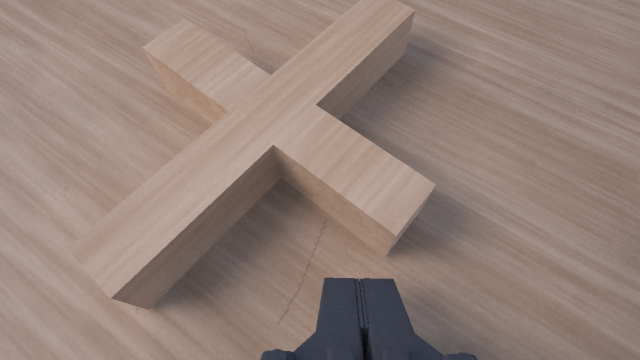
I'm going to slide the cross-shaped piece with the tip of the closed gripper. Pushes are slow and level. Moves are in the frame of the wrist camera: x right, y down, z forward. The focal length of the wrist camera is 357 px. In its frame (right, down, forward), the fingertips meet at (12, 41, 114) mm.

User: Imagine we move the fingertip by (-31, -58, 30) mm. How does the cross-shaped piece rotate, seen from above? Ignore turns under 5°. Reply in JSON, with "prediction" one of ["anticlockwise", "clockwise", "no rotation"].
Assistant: {"prediction": "no rotation"}

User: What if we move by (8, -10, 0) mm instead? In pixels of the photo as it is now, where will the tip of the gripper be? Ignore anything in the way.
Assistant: (382, 275)
